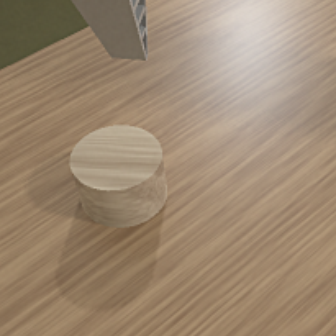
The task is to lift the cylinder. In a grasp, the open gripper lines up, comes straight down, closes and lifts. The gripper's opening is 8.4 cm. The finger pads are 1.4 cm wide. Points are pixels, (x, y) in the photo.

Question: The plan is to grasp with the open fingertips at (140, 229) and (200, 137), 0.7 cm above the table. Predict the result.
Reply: It slips out as the fingers close.
